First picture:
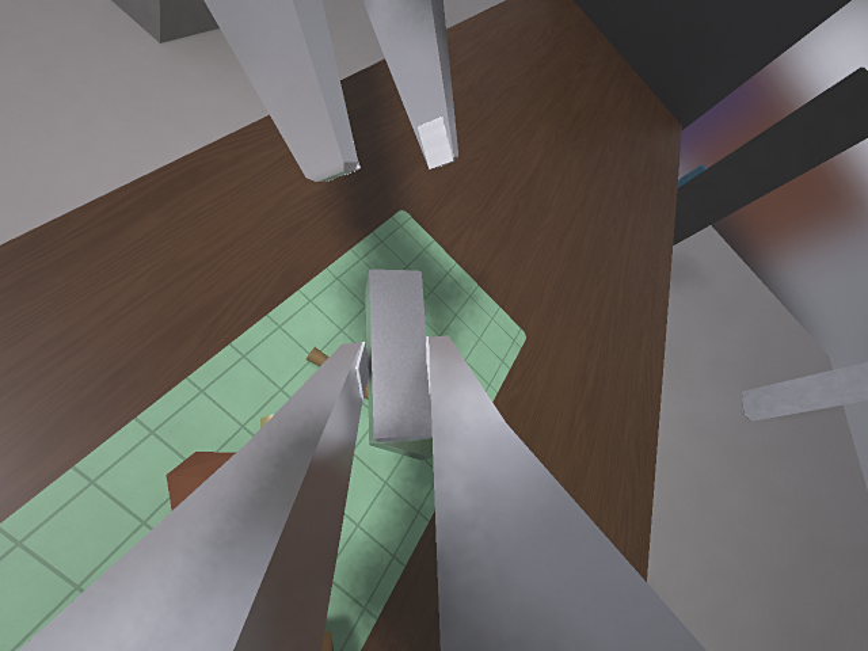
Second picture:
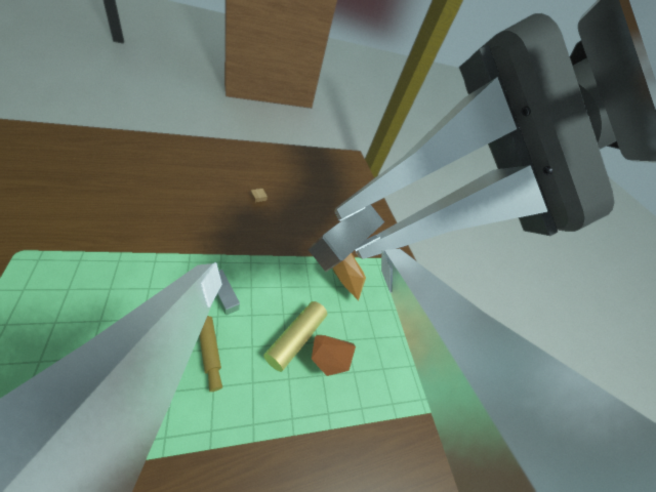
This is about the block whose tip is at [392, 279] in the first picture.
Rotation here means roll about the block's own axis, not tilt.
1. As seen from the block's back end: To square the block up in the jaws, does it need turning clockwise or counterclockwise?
counterclockwise
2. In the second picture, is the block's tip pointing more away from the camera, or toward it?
toward
